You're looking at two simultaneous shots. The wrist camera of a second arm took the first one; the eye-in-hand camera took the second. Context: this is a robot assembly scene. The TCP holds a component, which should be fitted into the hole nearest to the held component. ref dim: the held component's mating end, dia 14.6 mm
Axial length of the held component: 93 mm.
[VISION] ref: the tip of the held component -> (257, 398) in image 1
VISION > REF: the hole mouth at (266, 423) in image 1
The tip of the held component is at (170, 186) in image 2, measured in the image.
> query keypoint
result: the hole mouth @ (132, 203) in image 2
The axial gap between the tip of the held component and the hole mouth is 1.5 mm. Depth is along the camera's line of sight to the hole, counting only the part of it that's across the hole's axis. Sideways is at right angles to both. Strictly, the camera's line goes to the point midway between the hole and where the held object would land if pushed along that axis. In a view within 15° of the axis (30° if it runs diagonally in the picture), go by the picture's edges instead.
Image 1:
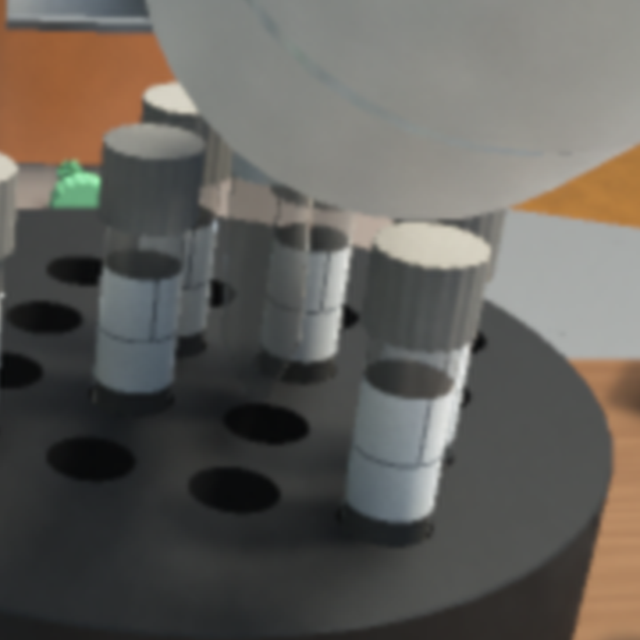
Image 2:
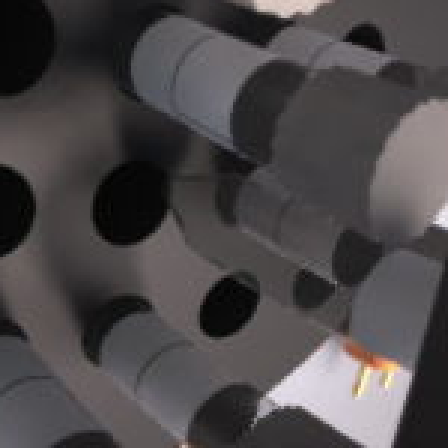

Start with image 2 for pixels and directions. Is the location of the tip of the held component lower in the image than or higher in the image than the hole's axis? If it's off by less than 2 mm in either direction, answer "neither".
Higher
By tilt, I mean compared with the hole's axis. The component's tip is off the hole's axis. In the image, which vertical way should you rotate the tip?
Up
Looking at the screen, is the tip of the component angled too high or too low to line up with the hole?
Too low
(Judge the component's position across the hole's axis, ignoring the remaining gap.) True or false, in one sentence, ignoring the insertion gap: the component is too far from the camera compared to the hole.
True, it is too far from the camera.
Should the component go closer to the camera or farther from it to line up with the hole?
Closer
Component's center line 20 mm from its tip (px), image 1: (263, 302)
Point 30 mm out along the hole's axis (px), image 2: (255, 290)
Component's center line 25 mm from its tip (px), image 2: (273, 245)
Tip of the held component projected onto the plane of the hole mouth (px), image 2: (165, 183)
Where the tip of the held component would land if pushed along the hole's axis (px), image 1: (256, 405)
